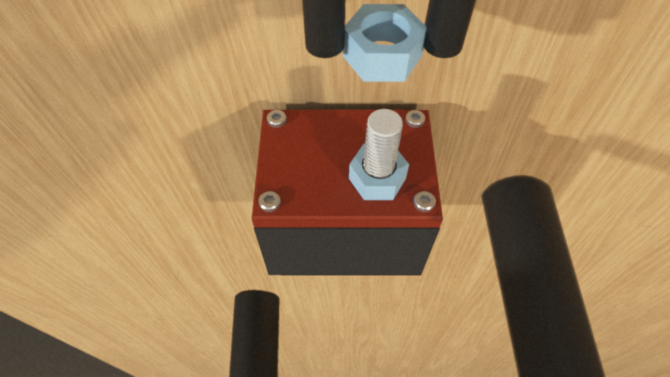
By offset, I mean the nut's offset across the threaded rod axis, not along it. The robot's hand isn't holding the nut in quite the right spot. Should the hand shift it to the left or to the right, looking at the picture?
It should shift it to the right.

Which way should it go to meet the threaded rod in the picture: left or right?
Right
